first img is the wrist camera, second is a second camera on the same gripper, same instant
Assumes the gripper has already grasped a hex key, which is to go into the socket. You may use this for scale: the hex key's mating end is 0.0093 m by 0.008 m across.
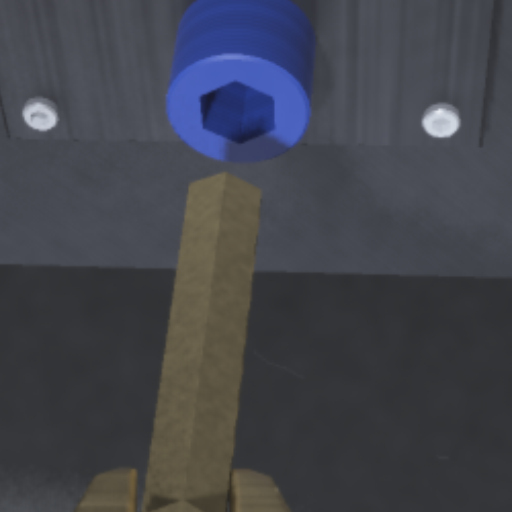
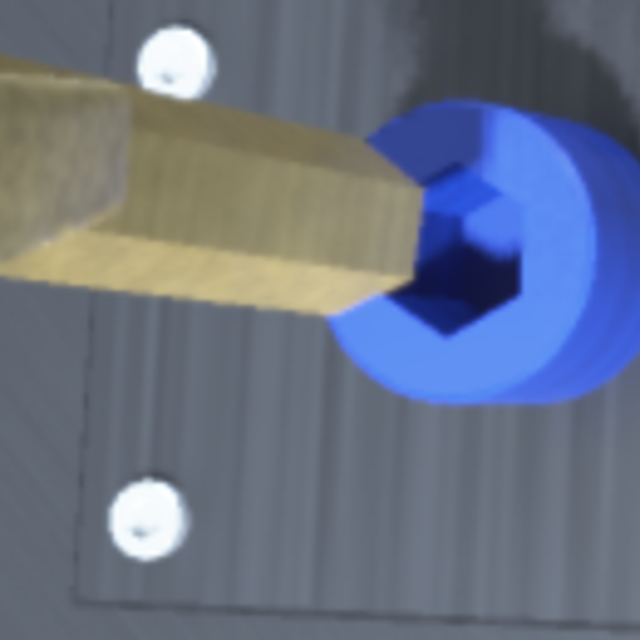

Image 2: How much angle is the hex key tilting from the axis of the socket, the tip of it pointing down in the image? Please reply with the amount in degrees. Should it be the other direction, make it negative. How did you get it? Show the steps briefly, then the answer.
Tip at [352, 227]
20 mm back along its center line: [160, 193]
If it were straight, that would be at [156, 203]
The difference has a component of 10.0 px up in the image
At about 21.72 px/mm, that's 10.0 / 21.72 = 0.5 mm
Its back end leans asin(0.5 / 20) = 1° that way, so its tip points down in the image
Answer: 1
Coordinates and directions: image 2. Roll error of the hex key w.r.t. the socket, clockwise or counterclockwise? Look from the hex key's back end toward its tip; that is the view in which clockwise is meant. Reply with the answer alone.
clockwise
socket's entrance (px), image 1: [237, 113]
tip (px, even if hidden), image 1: [225, 197]
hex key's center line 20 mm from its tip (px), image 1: [207, 338]
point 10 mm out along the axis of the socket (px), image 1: [230, 175]
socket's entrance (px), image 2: [451, 250]
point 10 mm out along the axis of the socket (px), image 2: [370, 240]
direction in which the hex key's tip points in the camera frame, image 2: [0.22, 0.14, 0.96]
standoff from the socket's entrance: 12.9 mm
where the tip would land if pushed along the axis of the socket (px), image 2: [457, 240]
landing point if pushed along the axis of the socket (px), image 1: [235, 116]
